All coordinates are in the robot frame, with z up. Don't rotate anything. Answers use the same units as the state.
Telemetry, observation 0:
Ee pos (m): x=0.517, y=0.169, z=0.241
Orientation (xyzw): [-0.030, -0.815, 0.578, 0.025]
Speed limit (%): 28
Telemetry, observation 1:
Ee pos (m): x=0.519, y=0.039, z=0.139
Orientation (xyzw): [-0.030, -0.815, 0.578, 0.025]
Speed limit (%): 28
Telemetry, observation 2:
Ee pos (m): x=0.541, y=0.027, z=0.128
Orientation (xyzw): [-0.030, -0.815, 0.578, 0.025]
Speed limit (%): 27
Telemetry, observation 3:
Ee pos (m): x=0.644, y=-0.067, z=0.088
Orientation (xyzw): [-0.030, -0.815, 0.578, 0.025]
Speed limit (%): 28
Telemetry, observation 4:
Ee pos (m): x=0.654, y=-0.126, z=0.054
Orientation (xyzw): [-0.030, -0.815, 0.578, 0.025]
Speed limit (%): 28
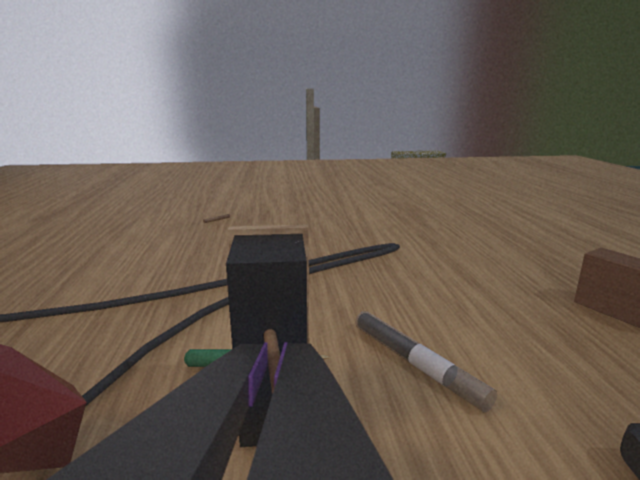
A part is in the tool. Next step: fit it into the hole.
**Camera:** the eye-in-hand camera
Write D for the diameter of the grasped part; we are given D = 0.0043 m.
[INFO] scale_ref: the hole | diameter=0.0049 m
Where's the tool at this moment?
x=0.654, y=-0.126, z=0.054
